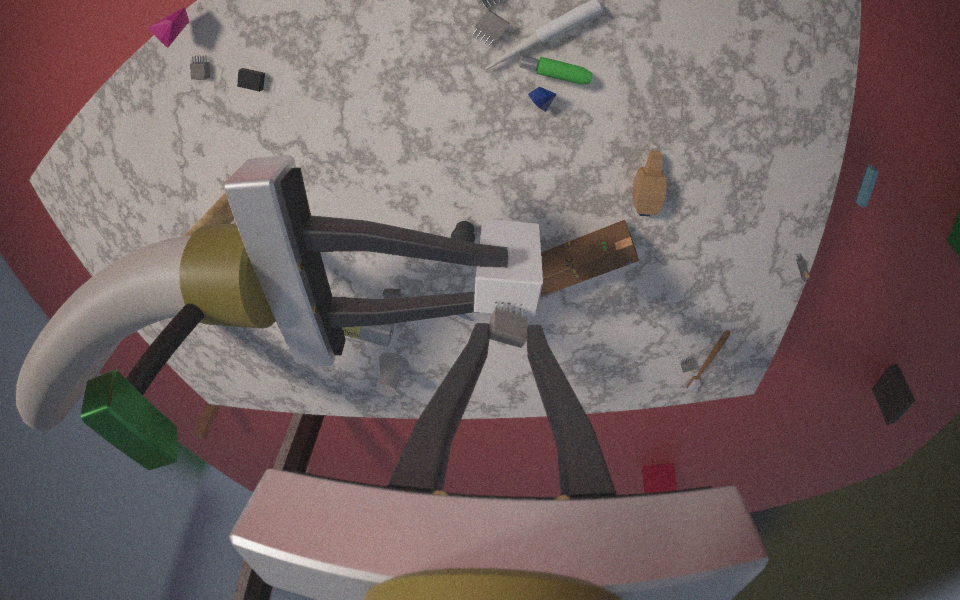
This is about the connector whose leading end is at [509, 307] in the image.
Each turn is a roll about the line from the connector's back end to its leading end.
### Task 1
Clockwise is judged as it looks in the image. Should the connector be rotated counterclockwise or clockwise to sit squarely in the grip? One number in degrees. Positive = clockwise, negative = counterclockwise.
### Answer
-22
